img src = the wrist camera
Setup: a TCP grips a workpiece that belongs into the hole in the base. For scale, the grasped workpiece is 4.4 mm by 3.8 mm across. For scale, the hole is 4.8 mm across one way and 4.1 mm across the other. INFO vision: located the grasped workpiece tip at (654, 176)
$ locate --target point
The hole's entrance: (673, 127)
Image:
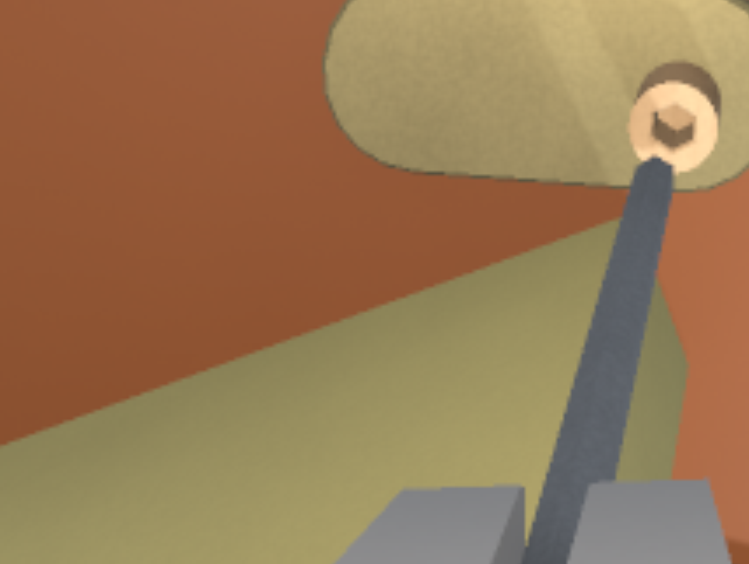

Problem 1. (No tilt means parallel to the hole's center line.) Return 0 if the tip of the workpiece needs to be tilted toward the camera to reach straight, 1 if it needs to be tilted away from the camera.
0
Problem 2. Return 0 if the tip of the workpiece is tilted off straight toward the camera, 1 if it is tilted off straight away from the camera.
1
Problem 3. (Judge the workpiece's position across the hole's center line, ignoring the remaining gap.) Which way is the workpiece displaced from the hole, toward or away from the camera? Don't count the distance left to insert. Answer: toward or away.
away
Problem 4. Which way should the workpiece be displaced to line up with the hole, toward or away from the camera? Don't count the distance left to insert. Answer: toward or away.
toward
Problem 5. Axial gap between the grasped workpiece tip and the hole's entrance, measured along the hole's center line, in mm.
2.7 mm
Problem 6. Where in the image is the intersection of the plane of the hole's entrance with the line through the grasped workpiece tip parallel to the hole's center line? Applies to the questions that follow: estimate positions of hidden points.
(657, 165)
